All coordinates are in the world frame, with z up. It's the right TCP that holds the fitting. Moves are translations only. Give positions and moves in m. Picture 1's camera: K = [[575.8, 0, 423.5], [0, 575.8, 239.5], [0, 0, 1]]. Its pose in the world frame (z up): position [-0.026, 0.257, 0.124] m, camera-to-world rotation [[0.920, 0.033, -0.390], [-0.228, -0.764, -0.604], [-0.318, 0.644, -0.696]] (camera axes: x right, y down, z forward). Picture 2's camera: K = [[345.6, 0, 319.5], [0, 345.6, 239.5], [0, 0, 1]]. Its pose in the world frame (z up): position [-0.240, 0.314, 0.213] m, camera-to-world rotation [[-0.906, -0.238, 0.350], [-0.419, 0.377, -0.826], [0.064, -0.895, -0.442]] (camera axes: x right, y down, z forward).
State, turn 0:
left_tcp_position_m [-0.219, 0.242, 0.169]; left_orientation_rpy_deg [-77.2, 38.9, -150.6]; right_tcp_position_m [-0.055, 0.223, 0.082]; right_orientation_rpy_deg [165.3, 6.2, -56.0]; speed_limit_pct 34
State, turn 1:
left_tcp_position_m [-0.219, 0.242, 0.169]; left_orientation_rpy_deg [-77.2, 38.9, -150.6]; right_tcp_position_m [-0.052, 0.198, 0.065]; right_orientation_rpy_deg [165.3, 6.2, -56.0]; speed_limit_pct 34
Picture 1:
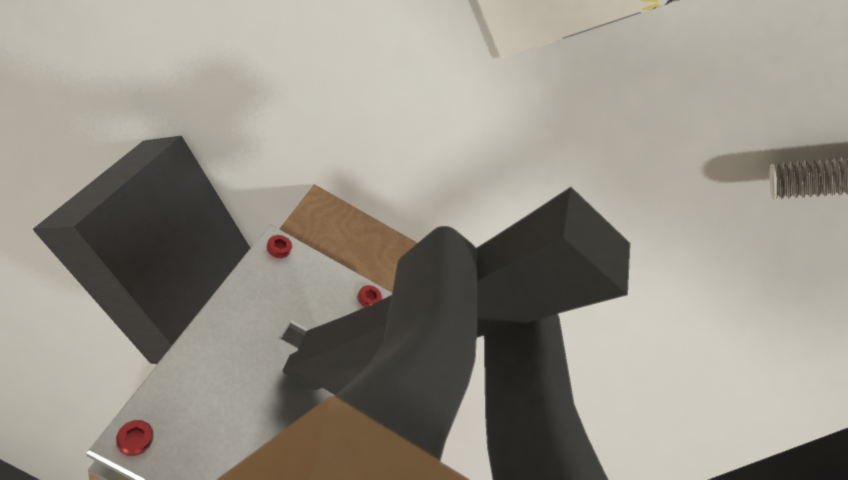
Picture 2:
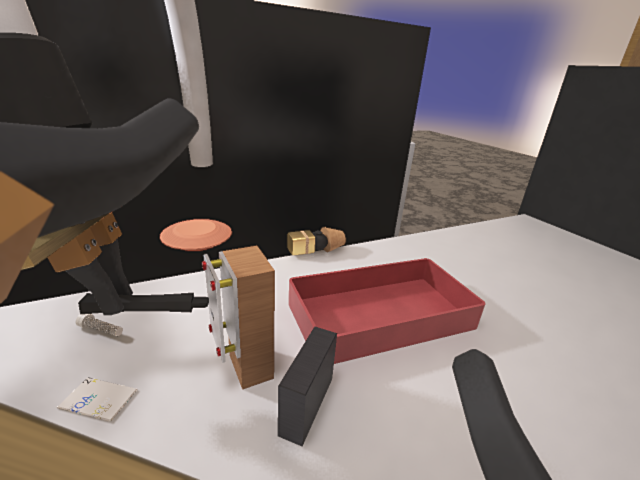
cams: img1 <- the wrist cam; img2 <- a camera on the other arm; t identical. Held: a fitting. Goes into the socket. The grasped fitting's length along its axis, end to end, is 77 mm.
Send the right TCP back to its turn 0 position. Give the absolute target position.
[-0.055, 0.223, 0.082]
